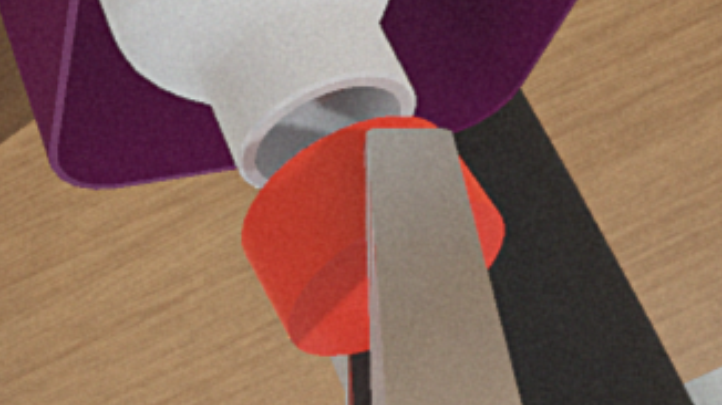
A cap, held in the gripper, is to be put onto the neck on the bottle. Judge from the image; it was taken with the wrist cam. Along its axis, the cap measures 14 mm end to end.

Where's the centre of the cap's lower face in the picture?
(345, 197)
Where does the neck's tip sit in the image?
(328, 137)
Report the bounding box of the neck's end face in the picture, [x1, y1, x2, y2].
[242, 77, 412, 192]
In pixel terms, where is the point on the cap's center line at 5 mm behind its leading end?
(363, 227)
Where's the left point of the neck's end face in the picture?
(246, 176)
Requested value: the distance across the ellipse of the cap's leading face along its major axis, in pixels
231
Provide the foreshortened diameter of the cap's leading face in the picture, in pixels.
119
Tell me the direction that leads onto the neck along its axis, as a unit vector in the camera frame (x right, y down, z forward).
[-0.34, -0.83, 0.45]
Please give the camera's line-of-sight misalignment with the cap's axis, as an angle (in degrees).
58.8
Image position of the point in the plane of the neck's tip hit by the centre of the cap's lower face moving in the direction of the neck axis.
(318, 141)
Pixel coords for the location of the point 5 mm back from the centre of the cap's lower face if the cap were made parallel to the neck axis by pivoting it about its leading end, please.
(360, 230)
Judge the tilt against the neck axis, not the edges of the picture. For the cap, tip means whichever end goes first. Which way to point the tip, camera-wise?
Toward the camera.
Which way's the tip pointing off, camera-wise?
Away from the camera.
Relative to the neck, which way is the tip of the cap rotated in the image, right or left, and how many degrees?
Left, 5.7 degrees
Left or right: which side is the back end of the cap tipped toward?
Right
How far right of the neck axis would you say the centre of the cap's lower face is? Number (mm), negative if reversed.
-1.3
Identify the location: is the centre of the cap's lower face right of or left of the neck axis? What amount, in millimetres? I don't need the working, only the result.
1.3 mm left
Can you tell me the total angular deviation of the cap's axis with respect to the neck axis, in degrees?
7.0
